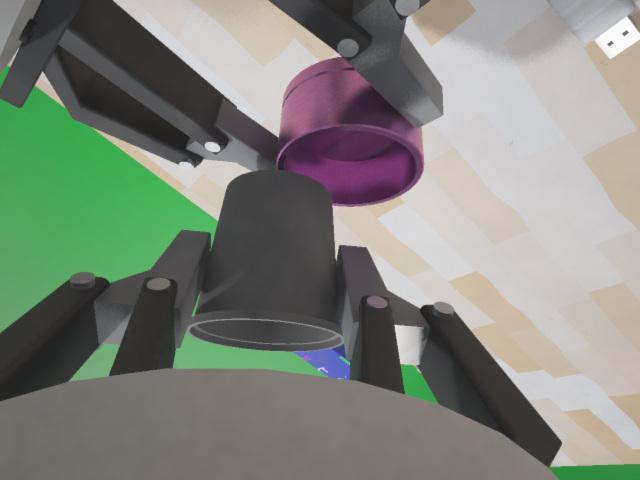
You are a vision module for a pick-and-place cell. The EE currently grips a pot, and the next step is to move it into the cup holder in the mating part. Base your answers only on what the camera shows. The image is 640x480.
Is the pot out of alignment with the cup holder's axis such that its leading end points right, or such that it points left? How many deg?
0.0°
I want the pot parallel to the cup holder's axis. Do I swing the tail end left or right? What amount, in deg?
0.0°
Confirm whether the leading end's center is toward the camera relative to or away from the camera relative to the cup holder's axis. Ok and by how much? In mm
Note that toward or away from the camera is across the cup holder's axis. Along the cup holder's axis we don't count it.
Away, 9.6 mm
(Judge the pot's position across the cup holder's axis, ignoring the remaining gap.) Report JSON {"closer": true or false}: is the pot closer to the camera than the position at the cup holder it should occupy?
{"closer": false}
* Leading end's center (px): [279, 198]
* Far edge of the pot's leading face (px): [281, 222]
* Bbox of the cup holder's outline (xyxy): [283, 130, 416, 204]
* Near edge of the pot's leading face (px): [276, 169]
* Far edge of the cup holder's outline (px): [343, 204]
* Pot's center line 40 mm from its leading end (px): [267, 329]
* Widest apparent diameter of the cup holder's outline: 133 px
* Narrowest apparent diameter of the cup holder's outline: 74 px
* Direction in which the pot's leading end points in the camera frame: [0.04, -0.91, 0.41]
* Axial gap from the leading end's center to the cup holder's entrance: 4.8 mm
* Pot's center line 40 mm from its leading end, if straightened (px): [267, 329]
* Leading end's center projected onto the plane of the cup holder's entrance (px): [280, 185]
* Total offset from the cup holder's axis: 22.5 mm
